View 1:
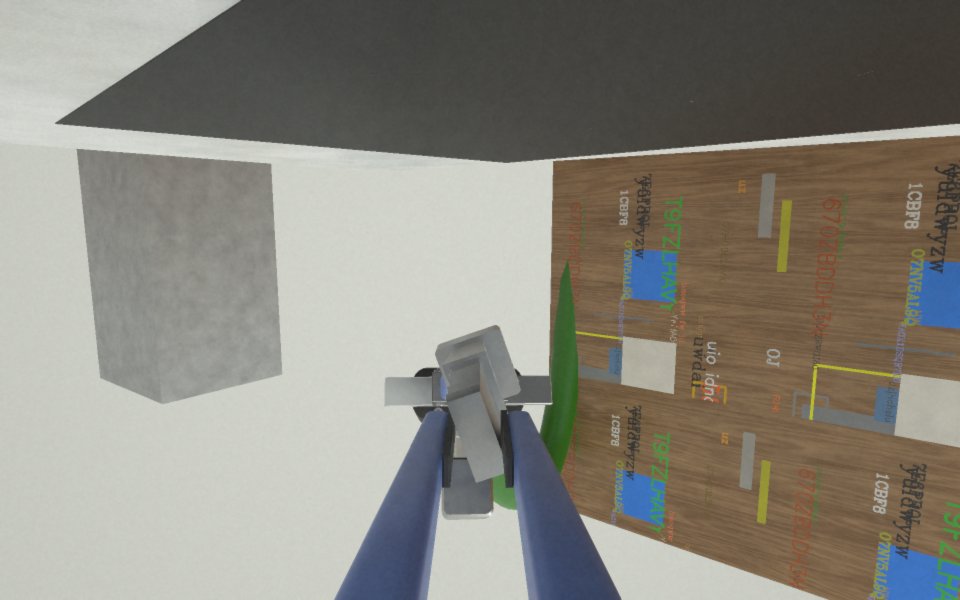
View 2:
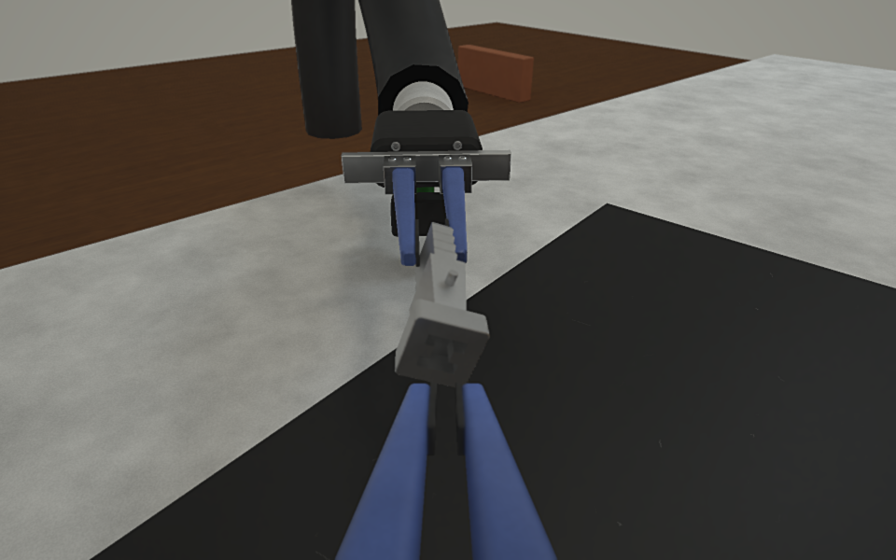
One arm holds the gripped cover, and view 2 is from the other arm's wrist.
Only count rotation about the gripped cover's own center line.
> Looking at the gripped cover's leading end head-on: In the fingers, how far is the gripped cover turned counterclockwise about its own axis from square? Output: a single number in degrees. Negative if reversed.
-19

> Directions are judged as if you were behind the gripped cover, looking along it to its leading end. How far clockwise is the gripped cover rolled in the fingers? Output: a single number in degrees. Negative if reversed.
-19

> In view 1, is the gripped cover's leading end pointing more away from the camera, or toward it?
away

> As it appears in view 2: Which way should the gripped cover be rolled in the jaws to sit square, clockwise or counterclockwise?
counterclockwise
